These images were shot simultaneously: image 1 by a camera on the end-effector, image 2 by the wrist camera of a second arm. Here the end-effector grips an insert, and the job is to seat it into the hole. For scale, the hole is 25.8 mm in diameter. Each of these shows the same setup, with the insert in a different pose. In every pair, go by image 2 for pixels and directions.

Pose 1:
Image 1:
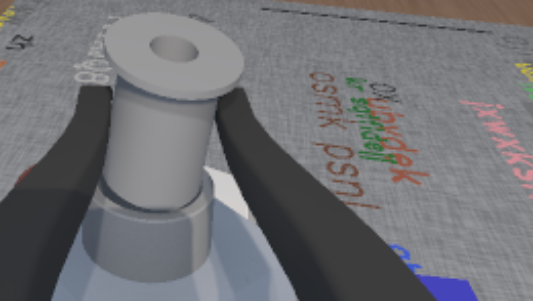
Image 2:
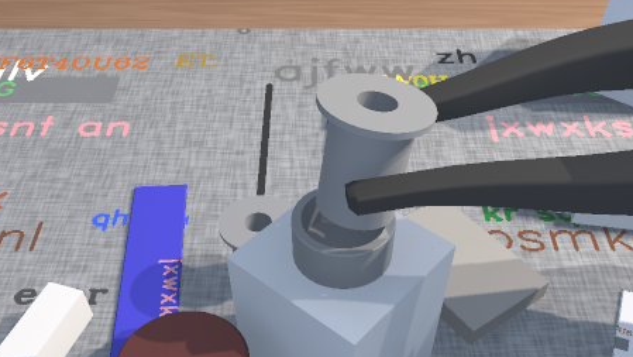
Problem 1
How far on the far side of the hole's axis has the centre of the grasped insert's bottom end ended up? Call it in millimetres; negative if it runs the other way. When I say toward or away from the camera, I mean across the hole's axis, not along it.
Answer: 0.9

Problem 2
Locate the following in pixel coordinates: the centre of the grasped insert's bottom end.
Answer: (355, 205)

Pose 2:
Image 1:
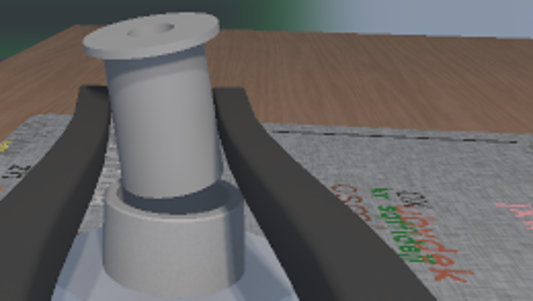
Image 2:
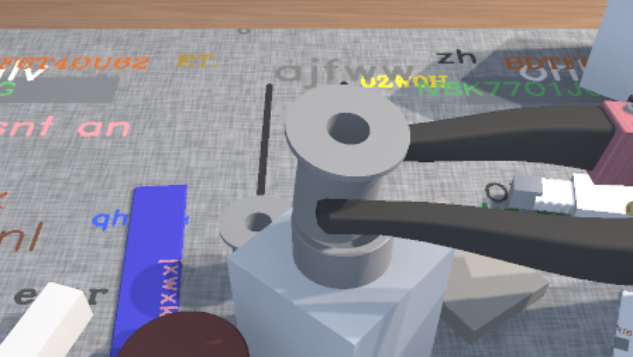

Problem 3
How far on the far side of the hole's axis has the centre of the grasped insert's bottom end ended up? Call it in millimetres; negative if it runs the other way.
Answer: -0.5

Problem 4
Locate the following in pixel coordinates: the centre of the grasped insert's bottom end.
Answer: (331, 211)

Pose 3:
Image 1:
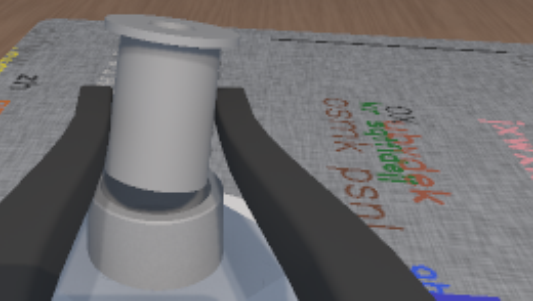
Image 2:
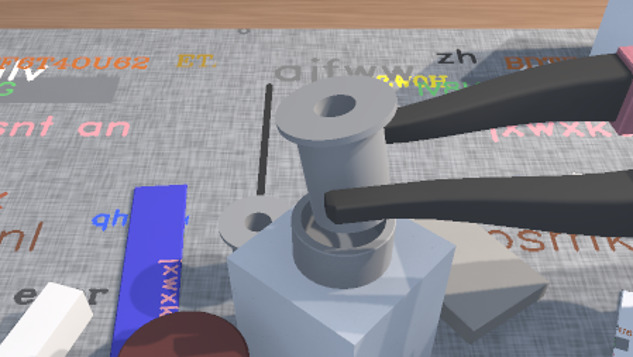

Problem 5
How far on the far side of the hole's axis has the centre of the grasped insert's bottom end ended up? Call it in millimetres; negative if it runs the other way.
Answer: 0.4

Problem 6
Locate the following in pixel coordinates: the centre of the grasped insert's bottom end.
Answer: (352, 207)

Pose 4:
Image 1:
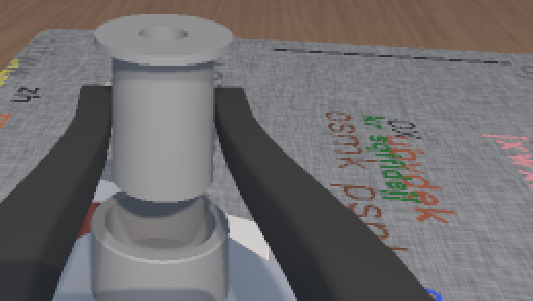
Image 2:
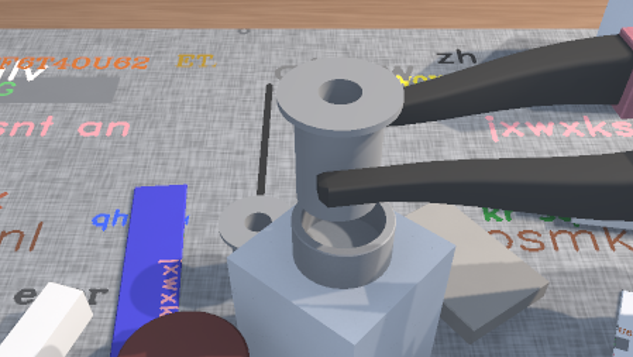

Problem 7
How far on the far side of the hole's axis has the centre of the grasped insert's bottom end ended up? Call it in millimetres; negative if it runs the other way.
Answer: 0.1

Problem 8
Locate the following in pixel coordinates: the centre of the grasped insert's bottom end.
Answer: (337, 193)
